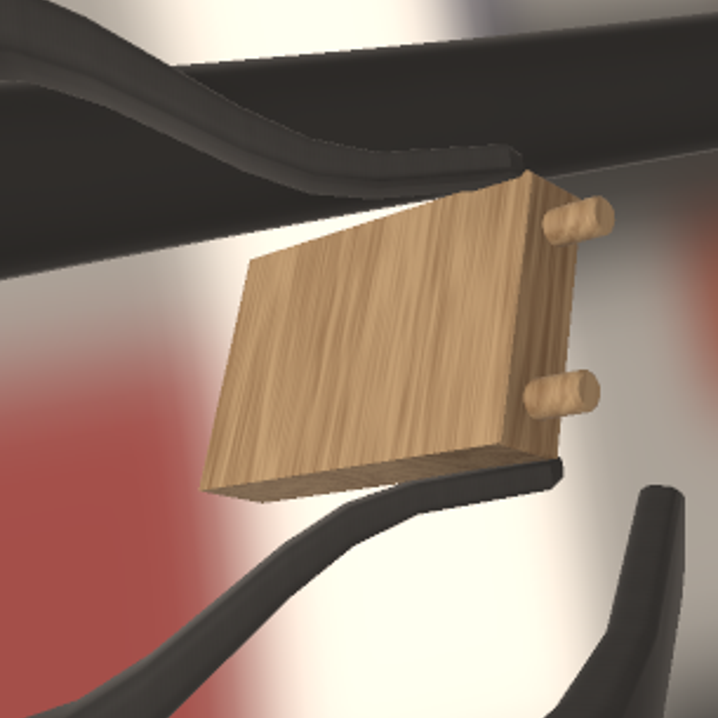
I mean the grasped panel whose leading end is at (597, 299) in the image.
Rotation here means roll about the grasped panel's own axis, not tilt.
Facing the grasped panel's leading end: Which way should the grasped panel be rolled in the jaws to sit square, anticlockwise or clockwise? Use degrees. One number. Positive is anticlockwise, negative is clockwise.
19
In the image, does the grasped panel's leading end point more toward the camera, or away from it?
Toward
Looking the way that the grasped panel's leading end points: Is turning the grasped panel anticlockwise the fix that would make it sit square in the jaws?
No
